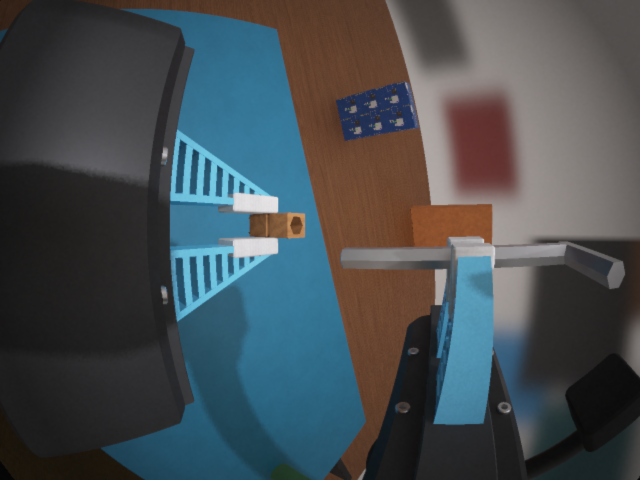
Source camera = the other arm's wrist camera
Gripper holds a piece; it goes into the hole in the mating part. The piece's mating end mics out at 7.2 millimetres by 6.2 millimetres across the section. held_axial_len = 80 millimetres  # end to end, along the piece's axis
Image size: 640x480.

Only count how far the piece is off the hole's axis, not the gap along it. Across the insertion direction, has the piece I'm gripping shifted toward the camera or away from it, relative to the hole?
It has shifted toward the camera.
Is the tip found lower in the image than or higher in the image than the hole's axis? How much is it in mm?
Lower, 11 mm
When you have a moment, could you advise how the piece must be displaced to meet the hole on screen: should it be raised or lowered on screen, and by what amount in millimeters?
Raised, 11 mm
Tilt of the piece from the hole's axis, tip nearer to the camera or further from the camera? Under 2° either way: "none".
Nearer
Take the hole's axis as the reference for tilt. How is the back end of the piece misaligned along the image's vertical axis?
Tilted up
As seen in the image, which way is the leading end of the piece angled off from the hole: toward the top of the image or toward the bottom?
bottom
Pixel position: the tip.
[343, 257]
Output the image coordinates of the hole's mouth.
[296, 225]
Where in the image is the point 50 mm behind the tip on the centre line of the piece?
[498, 256]
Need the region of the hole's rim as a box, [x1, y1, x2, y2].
[290, 216, 302, 234]
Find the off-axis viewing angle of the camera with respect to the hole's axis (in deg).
51°
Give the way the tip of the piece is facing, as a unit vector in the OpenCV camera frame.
[-0.92, 0.03, 0.39]
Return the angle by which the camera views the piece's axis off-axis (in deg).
71°
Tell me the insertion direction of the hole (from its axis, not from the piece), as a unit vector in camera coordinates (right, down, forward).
[-0.84, -0.02, 0.54]
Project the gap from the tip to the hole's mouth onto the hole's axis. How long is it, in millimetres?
22 mm
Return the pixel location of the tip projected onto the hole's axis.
[347, 225]
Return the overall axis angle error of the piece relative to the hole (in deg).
10°
